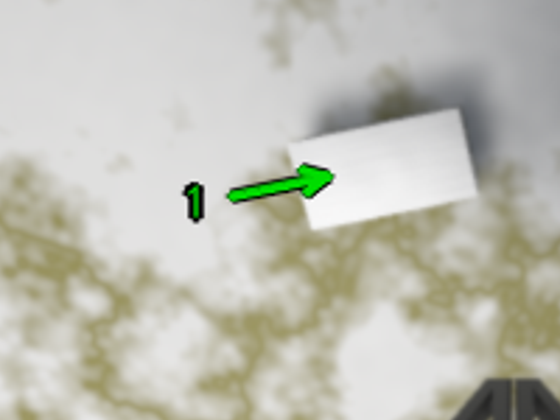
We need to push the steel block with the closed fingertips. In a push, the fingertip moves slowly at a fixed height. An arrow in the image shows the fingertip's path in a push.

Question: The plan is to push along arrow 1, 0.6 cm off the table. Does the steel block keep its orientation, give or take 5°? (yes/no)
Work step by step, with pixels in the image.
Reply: The push goes from (233, 196) to (326, 176).
In the image, it goes mostly right.
The center of mass is at (389, 165).
The push's line passes through the center of mass.
Pushing right, through the center of mass, slides it with almost no turn.
Answer: yes
